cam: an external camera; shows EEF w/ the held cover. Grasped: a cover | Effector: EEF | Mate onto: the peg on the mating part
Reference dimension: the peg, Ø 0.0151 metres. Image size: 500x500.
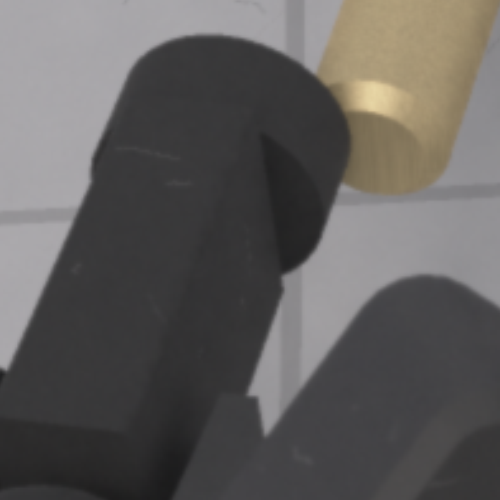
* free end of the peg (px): (369, 152)
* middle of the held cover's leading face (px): (237, 121)
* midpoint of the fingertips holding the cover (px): (124, 426)
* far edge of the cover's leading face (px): (210, 197)
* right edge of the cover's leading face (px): (348, 163)
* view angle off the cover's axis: 46 degrees
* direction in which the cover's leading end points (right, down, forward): [0.20, -0.69, 0.70]
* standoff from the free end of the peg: 0 mm
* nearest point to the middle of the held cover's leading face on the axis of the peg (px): (369, 153)
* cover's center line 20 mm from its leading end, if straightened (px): (179, 267)
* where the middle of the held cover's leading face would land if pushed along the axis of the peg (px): (237, 120)
